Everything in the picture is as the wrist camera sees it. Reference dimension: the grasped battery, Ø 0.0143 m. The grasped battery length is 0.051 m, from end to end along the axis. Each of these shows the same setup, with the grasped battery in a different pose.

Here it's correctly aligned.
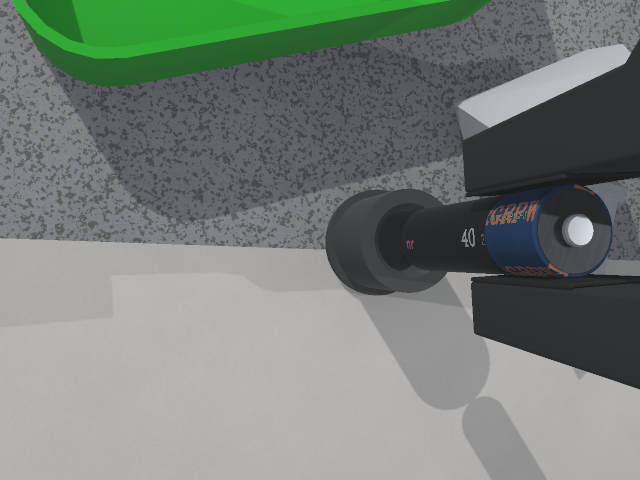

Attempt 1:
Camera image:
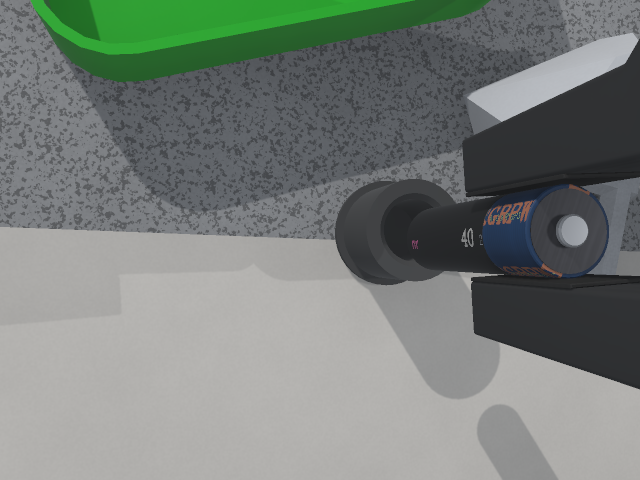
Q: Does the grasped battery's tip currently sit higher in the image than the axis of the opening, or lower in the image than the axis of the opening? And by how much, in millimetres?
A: Lower, 2.6 mm
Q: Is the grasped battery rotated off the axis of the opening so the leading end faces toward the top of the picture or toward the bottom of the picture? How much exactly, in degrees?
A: 0°
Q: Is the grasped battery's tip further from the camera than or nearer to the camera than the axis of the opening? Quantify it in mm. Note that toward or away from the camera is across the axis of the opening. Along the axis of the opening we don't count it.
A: Nearer, 0.3 mm
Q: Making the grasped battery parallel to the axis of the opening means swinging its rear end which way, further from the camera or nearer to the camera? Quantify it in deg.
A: 0°
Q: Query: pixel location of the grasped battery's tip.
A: (435, 239)
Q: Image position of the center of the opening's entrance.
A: (415, 229)
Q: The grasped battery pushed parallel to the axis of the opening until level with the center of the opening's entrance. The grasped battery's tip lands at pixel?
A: (415, 240)

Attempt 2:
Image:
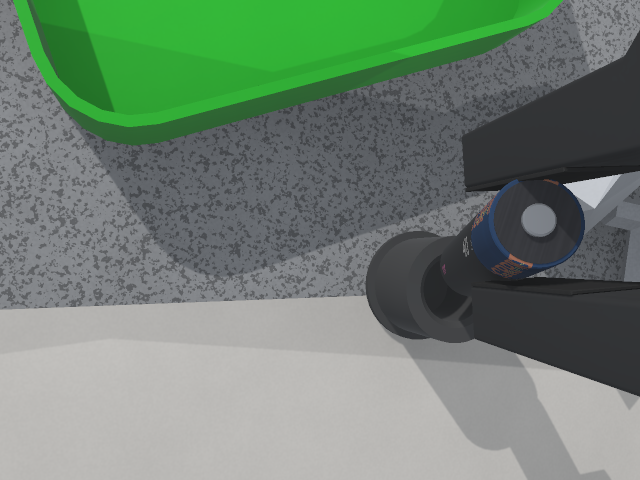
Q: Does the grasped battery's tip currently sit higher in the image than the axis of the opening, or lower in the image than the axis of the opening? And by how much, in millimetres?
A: Higher, 5.8 mm
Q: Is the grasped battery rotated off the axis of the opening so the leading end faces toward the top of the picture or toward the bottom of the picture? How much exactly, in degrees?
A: Down, 7°
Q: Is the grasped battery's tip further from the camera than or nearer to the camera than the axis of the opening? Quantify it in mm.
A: Further, 0.2 mm
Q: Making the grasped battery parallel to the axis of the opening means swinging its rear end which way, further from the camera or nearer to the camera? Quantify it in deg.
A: Further, 18°
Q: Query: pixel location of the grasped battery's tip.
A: (471, 265)
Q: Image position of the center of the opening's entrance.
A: (456, 289)
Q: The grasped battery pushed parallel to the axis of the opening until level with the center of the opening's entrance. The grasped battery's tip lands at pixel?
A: (458, 265)

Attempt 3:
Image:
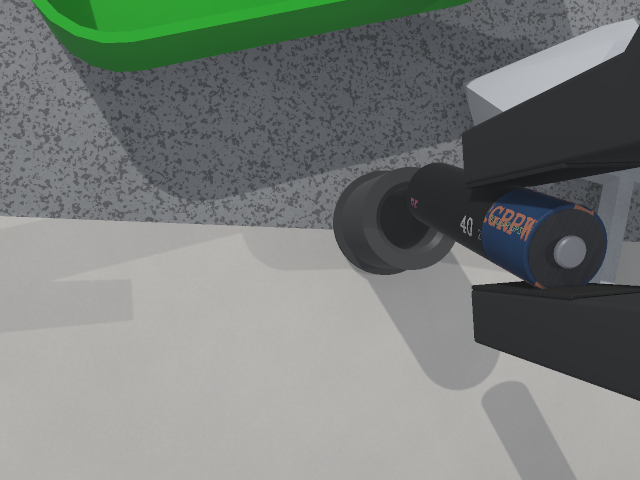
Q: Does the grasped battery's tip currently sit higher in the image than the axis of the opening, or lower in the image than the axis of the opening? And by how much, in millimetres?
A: Higher, 4.7 mm
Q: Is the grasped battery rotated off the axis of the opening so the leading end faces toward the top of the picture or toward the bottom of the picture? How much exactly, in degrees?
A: Up, 15°
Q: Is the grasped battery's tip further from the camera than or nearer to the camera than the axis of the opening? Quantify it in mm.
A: Further, 1.9 mm
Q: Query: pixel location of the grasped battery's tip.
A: (435, 193)
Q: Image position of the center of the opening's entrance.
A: (412, 218)
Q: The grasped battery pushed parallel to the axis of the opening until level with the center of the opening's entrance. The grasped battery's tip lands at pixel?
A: (415, 198)
